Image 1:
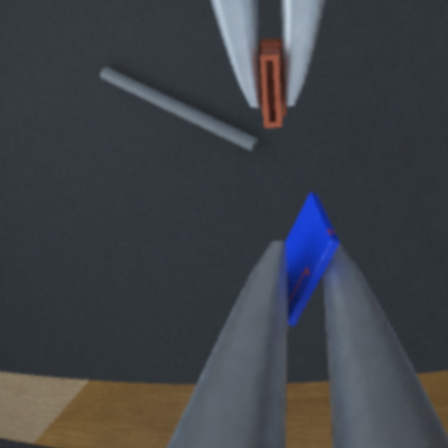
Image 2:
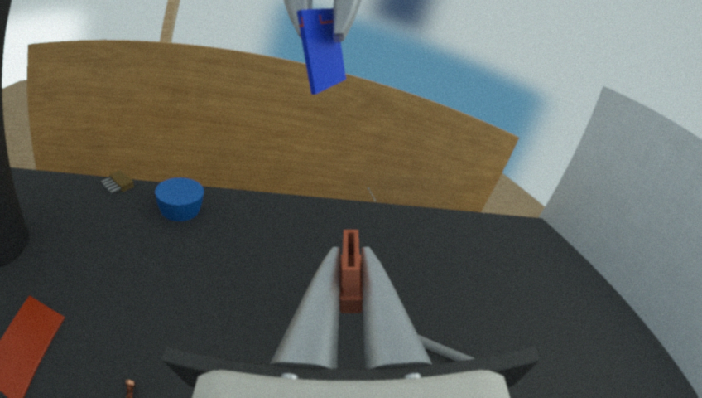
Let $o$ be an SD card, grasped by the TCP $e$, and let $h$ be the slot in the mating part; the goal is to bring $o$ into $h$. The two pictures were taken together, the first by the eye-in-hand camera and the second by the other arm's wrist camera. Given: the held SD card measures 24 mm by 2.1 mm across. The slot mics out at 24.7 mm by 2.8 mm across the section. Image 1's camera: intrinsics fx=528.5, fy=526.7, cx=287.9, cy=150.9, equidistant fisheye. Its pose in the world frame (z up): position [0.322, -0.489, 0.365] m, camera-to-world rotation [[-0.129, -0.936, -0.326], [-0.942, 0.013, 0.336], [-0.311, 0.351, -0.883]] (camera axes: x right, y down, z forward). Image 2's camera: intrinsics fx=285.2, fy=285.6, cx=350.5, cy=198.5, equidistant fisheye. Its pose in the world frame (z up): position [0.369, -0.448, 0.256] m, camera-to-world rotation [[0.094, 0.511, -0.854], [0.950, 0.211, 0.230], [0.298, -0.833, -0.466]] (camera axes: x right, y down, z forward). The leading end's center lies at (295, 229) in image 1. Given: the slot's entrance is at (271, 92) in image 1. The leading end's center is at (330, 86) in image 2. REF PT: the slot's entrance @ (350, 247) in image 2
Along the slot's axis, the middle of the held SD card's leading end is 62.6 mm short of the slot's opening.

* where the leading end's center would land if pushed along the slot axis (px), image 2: (333, 222)
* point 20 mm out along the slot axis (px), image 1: (268, 110)
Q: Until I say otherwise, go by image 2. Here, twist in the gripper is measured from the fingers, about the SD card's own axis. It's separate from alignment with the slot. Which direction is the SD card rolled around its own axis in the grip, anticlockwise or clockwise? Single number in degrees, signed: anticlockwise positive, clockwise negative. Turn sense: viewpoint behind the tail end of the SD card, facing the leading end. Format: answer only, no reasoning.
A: -27
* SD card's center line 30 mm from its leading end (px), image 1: (311, 281)
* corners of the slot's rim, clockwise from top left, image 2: (347, 231), (354, 231), (354, 266), (347, 266)
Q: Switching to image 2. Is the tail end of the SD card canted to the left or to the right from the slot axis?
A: left
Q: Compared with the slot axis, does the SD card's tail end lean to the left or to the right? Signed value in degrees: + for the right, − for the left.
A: -8
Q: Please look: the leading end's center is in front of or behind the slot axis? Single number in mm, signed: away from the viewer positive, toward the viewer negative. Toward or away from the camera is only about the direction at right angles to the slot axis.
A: +20.8
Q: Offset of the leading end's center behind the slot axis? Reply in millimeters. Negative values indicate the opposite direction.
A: +20.8
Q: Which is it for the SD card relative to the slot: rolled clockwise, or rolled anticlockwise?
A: clockwise
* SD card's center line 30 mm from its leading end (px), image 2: (318, 13)
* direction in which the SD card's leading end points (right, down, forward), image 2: [0.13, 0.81, 0.57]
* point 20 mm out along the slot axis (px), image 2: (350, 204)
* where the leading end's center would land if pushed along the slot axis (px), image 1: (295, 141)
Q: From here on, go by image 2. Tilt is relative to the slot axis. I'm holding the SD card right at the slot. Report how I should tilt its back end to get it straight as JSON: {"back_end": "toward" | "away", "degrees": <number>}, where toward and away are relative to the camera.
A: {"back_end": "away", "degrees": 9}
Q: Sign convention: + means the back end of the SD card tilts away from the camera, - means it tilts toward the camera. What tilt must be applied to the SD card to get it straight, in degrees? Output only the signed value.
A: +9
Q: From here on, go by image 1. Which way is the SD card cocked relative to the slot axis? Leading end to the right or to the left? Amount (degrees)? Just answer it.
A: left, 6 deg
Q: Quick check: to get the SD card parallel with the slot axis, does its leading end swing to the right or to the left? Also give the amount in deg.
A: right, 6 deg
